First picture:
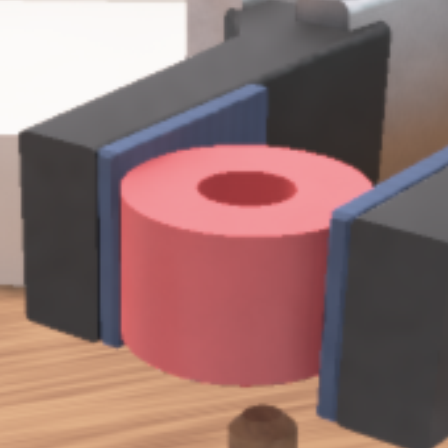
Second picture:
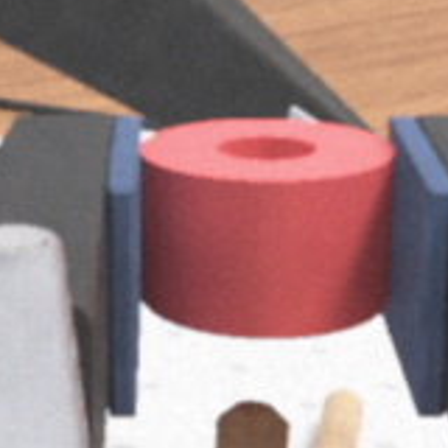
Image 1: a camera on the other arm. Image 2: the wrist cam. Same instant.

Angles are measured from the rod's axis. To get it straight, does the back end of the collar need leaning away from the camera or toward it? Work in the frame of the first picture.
Away from the camera
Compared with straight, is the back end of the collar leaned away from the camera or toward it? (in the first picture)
Toward the camera
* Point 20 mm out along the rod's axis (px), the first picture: (259, 213)
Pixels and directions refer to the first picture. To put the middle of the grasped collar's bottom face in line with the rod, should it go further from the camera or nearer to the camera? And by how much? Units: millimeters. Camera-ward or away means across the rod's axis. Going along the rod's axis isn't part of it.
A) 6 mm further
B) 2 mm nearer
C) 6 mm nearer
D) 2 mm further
D
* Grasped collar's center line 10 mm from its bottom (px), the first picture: (245, 231)
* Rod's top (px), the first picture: (262, 413)
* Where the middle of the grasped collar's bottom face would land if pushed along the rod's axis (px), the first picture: (243, 424)
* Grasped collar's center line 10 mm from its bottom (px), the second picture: (265, 192)
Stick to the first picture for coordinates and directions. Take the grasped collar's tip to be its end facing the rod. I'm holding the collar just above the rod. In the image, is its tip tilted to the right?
No
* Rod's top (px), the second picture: (254, 407)
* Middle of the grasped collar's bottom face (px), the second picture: (264, 299)
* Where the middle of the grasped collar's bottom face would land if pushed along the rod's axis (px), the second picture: (255, 395)
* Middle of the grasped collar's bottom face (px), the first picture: (241, 333)
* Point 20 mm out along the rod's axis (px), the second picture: (275, 194)
